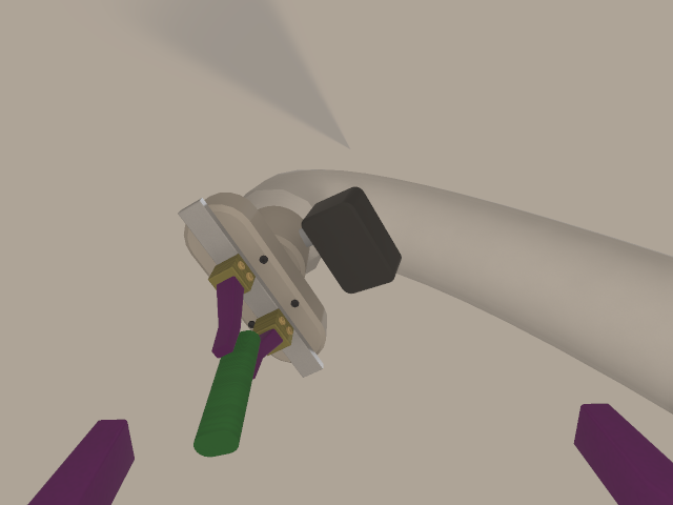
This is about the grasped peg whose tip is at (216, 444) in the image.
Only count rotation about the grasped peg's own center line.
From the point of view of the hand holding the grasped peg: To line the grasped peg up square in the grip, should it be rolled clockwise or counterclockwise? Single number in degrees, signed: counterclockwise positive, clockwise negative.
-16
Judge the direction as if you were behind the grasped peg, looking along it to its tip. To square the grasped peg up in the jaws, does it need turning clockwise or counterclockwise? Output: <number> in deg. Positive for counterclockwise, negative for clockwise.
-16
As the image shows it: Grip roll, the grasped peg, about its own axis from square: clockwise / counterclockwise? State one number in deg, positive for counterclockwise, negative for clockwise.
-16
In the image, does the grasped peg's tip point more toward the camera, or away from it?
Toward
